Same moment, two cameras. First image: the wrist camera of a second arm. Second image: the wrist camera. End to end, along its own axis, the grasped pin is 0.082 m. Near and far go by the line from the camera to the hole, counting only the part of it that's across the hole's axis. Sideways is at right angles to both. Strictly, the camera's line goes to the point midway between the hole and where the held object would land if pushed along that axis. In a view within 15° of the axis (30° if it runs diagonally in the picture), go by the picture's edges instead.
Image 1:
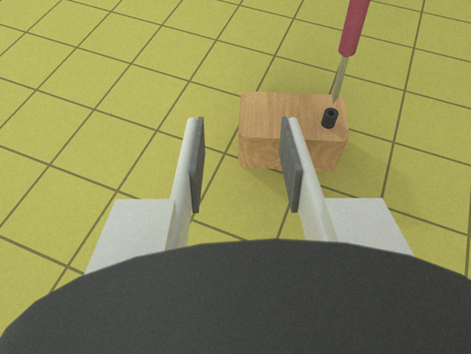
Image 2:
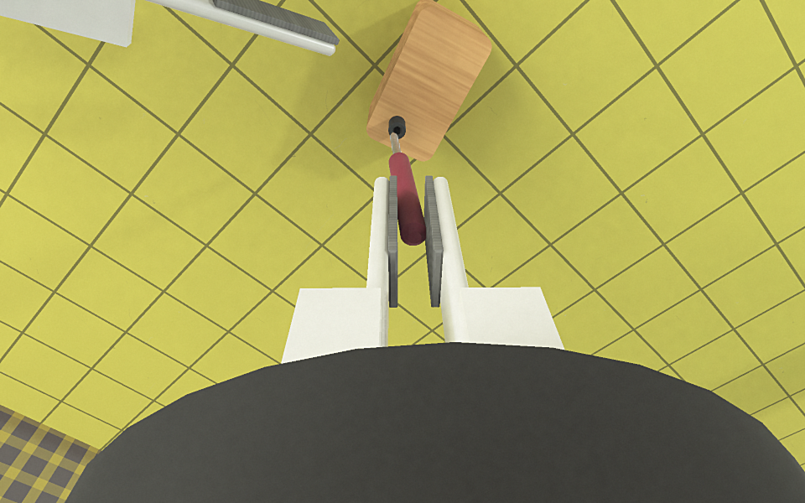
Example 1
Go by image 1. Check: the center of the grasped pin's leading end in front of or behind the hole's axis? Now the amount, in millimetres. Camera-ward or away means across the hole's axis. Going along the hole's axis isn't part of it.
in front, 3.1 mm

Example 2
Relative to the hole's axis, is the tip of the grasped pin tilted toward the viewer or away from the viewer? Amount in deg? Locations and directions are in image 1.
toward, 3°
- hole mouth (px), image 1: (331, 112)
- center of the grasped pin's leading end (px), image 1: (333, 103)
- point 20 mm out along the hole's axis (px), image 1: (341, 84)
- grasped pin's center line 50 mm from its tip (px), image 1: (358, 6)
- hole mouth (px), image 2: (397, 131)
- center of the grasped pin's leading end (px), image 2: (392, 132)
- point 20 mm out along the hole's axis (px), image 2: (397, 148)
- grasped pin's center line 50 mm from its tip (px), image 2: (403, 186)
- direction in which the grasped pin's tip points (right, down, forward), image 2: [-0.09, -0.55, 0.83]
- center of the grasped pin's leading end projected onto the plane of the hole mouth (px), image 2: (393, 125)
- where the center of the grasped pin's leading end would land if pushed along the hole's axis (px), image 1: (329, 116)

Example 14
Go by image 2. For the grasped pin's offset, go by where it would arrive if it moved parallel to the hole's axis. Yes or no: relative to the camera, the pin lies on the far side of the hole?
No

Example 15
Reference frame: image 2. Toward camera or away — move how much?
2.6 mm away from the camera.
